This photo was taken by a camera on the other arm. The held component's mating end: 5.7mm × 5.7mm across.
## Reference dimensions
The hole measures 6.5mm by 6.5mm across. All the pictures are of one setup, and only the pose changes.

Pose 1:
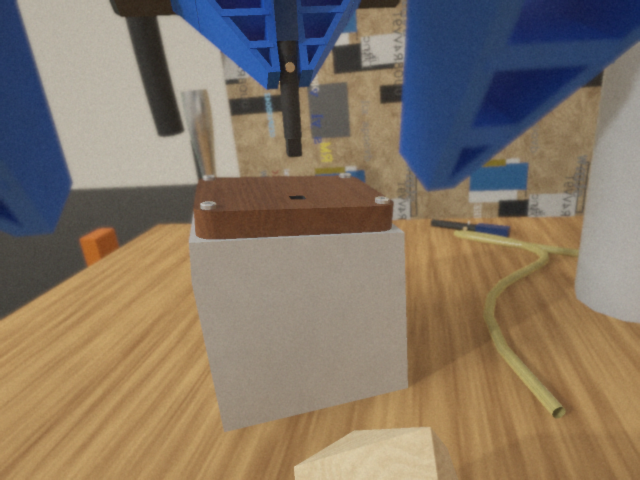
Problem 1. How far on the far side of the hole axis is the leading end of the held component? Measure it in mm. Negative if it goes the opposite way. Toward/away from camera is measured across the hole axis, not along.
-1.8
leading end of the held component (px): (294, 155)

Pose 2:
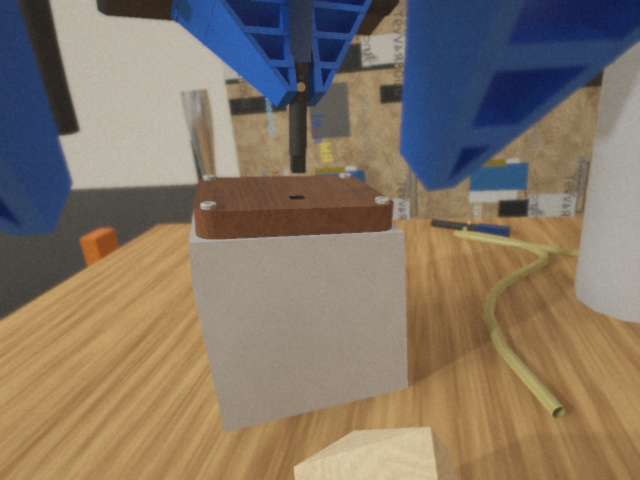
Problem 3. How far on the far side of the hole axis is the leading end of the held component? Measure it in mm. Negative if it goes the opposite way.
0.1
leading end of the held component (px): (297, 172)

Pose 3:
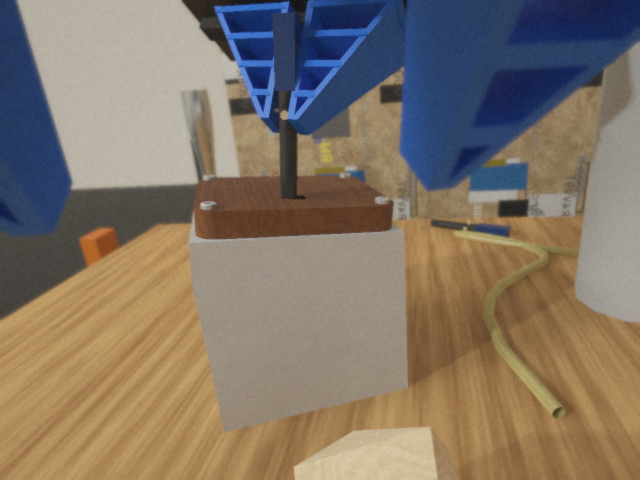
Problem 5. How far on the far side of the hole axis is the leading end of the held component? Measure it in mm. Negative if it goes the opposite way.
-0.5
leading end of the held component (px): (289, 197)

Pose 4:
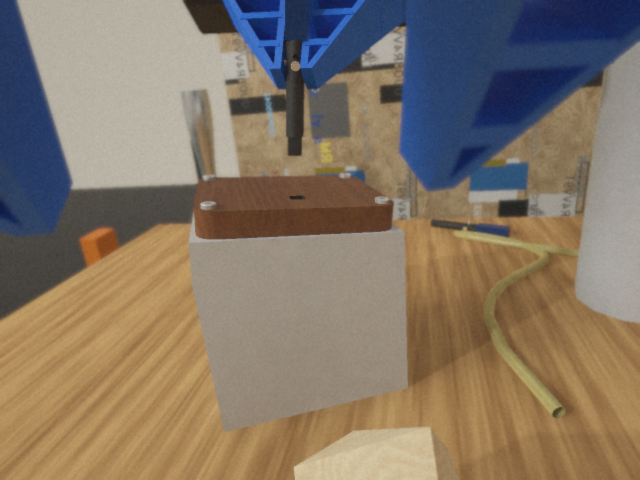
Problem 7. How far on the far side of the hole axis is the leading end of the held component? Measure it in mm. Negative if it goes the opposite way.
-0.6
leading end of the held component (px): (294, 155)

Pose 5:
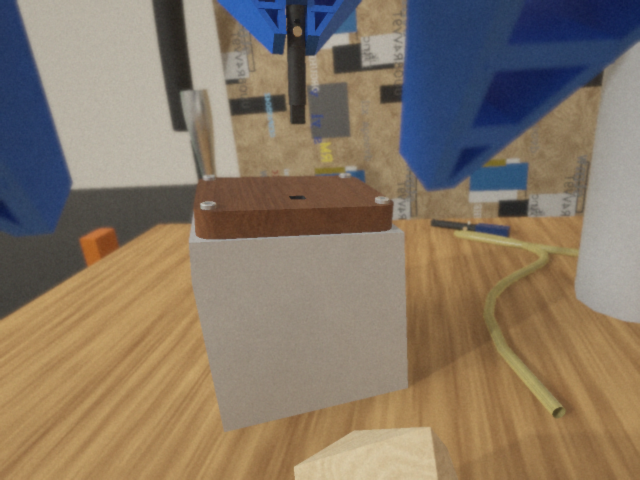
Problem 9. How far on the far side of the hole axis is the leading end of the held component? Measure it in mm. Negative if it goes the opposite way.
2.3
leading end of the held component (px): (297, 124)
